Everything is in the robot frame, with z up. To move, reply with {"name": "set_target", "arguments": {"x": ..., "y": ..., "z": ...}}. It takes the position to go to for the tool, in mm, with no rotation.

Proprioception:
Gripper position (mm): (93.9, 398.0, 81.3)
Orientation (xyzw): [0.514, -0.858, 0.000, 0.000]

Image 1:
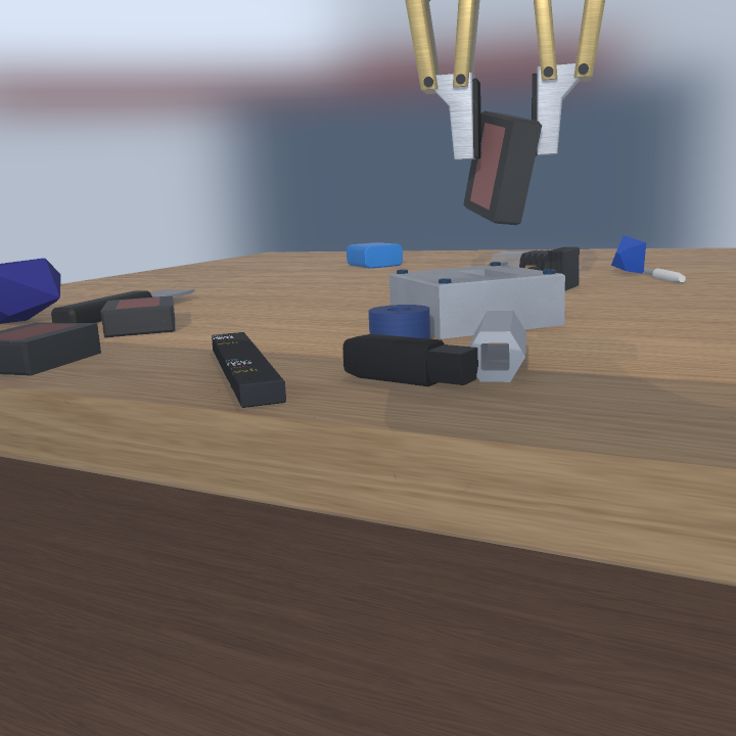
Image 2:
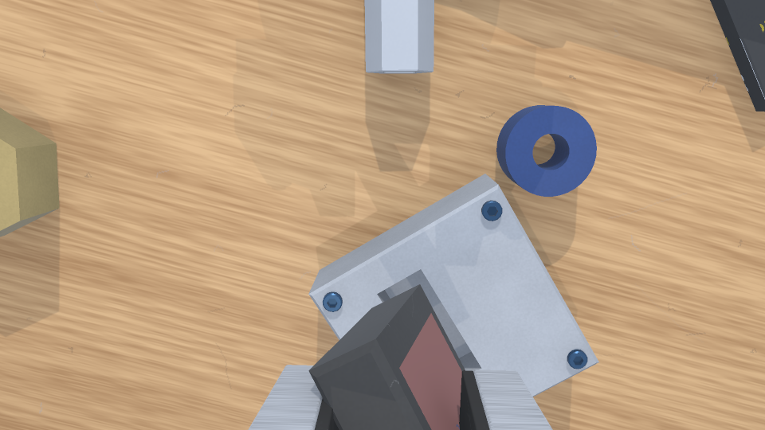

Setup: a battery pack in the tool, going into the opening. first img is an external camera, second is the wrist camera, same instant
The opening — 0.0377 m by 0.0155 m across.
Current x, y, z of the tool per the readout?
(93.9, 398.0, 81.3)
